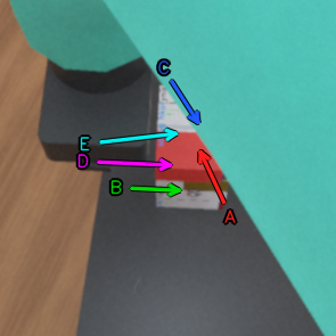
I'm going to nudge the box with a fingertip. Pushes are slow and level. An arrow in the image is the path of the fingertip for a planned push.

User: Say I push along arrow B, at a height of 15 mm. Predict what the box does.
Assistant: It slides, and turns counterclockwise by about 15° (seen from above).
